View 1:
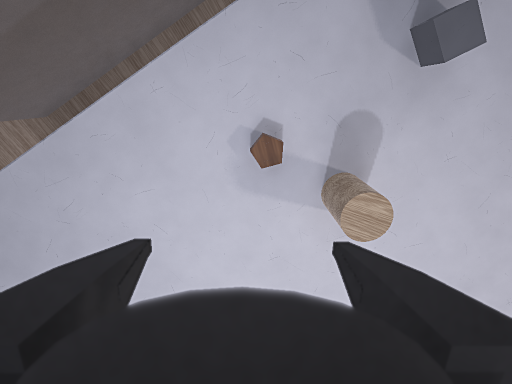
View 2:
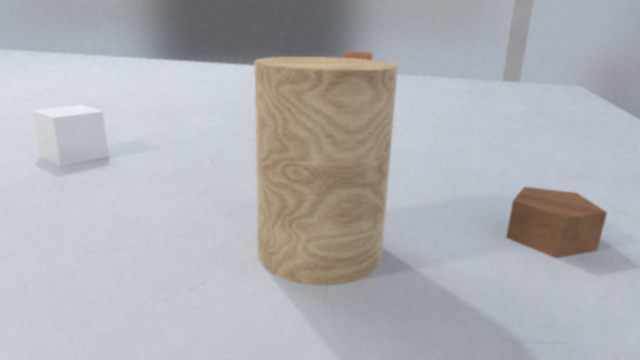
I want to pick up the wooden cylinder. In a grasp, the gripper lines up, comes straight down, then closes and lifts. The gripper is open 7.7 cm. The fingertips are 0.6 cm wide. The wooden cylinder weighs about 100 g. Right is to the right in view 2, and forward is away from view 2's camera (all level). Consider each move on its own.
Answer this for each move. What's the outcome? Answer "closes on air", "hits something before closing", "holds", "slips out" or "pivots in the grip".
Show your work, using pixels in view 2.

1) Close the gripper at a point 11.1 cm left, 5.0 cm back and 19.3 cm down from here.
Open fingertips: (273, 203) and (426, 164)
Their height above the table: 3.7 cm
Way in: clear.
The fingers overlap it by 4.2 cm from their tips.
Width at the pads: 4.8 cm
Once gripped, the pads press on it about 15° from head-on.
Weight: about 100 g
Center of mass: (322, 163), 1.9 cm horizontally from the middle of where it's gripped
The pads can hold that.
Answer: holds

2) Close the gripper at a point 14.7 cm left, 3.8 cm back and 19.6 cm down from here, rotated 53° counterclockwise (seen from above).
Open fingertips: (273, 149) and (258, 213)
Their height above the table: 3.4 cm
Way in: clear.
The fingers overlap it by 4.4 cm from their tips.
Width at the pads: 4.7 cm
Once gripped, the pads press on it about 20° from head-on.
Weight: about 100 g
Center of mass: (322, 163), 2.2 cm horizontally from the middle of where it's gripped
The pads can hold that.
Answer: holds

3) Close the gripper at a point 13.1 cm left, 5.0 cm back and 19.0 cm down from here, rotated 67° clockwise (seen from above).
Open fingertips: (225, 154) and (406, 190)
Their height above the table: 4.0 cm
Way in: clear.
The fingers overlap it by 3.8 cm from their tips.
Width at the pads: 5.0 cm
Once gripped, the pads press on it about 5° from head-on.
Weight: about 100 g
Center of mass: (322, 163), 1.4 cm horizontally from the middle of where it's gripped
The pads can hold that.
Answer: holds
